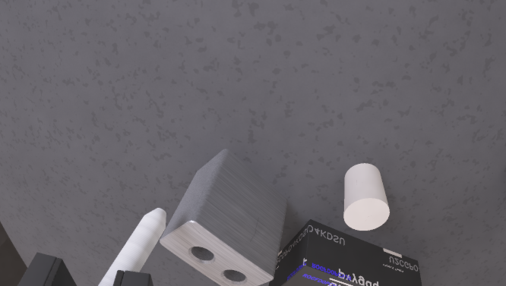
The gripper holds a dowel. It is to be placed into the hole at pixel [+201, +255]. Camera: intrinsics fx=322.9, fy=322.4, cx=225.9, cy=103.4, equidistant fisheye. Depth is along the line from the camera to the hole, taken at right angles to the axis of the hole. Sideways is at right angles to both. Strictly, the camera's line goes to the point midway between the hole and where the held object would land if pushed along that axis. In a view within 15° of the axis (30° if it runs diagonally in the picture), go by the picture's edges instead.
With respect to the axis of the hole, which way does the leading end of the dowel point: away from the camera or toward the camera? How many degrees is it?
10° toward
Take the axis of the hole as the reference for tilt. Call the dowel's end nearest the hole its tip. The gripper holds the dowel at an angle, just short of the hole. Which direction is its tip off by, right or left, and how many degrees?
Right, 2 degrees
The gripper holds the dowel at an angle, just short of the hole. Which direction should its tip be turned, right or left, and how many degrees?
Left, 2 degrees
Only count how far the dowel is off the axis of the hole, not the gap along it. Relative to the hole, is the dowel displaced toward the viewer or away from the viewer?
Toward the viewer
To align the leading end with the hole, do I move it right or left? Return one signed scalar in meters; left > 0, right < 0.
-0.023
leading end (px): (161, 211)
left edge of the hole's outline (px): (190, 250)
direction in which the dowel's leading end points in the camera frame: [0.35, -0.55, 0.76]
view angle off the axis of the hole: 57°
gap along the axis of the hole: 0.001 m
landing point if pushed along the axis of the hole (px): (162, 209)
